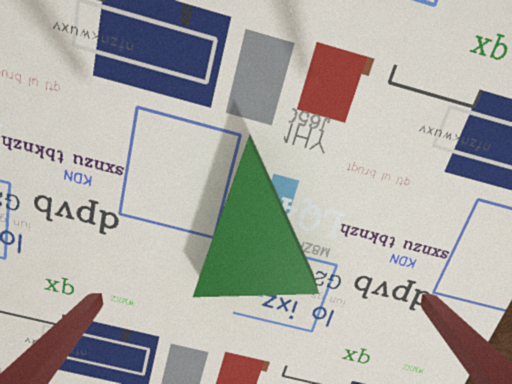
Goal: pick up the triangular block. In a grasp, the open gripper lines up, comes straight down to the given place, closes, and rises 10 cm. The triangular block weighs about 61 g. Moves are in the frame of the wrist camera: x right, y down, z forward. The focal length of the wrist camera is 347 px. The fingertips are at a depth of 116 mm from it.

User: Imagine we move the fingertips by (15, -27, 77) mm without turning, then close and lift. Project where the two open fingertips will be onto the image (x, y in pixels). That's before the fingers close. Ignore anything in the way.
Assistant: (190, 208) and (382, 208)

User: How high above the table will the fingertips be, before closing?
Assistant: 8 mm

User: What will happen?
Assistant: It's held firmly, and lifts cleanly.

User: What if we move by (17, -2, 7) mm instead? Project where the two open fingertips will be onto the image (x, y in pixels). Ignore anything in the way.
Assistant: (159, 285) and (460, 286)

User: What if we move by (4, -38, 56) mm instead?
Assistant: (159, 187) and (374, 186)
